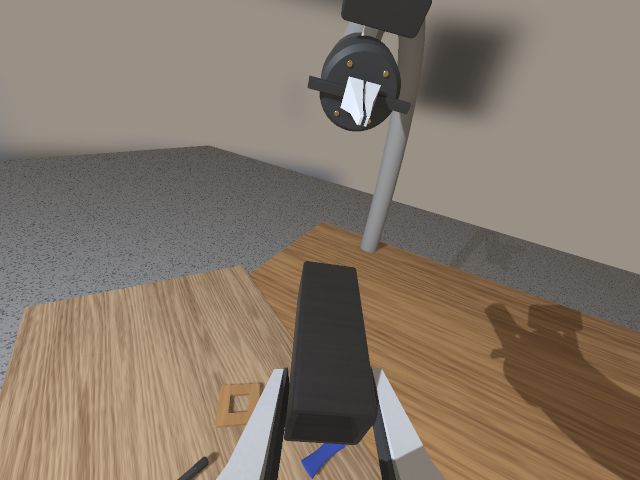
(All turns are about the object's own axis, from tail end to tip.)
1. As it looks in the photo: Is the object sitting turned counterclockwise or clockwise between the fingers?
clockwise
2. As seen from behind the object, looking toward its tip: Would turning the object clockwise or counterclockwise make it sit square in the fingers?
counterclockwise
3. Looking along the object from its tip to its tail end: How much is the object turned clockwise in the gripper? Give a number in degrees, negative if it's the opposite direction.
-11
